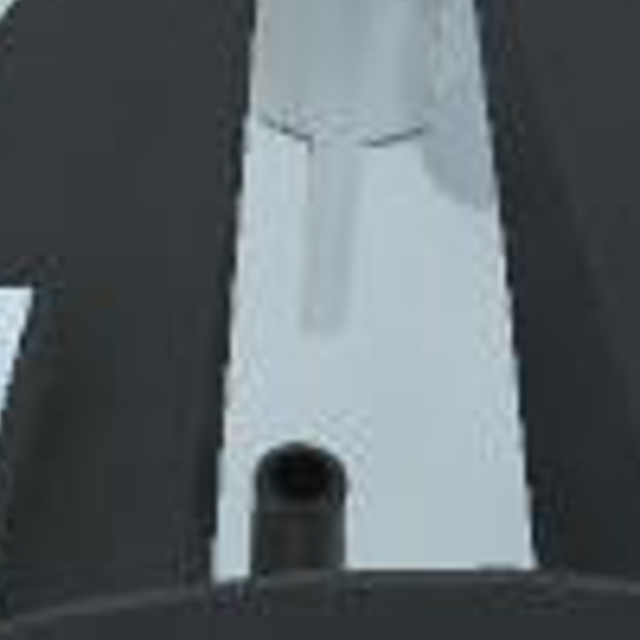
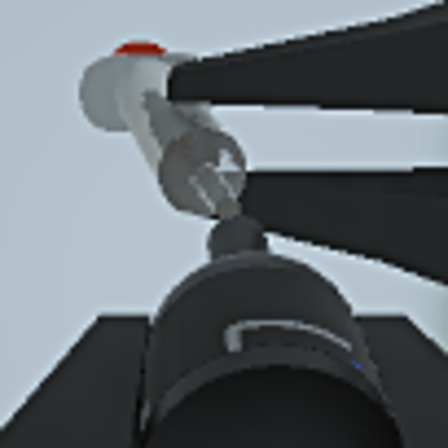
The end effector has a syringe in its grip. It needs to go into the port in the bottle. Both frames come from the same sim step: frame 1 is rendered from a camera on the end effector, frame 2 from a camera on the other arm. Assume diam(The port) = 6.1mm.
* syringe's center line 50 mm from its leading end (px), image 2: (178, 136)
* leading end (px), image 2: (227, 208)
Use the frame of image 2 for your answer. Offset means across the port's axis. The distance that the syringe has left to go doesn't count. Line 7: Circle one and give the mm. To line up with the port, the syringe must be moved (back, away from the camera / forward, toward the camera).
Forward, toward the camera, 1.1 mm
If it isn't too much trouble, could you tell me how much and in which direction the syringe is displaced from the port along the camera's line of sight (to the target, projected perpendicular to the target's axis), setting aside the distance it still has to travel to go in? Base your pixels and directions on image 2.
1.1 mm away from the camera
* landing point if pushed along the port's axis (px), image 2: (233, 249)
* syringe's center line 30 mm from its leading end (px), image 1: (348, 28)
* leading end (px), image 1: (321, 324)
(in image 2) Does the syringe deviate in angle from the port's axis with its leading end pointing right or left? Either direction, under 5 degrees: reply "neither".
right
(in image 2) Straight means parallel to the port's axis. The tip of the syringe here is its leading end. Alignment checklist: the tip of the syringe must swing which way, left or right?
left
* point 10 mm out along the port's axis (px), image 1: (305, 397)
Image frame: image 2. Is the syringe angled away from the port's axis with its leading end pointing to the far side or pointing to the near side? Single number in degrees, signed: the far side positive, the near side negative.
0
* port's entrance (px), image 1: (300, 477)
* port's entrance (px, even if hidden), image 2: (237, 242)
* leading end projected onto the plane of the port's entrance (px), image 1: (312, 473)
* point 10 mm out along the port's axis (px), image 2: (233, 219)
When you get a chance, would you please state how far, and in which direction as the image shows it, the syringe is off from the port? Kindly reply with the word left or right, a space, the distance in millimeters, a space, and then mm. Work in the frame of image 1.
right 1.2 mm
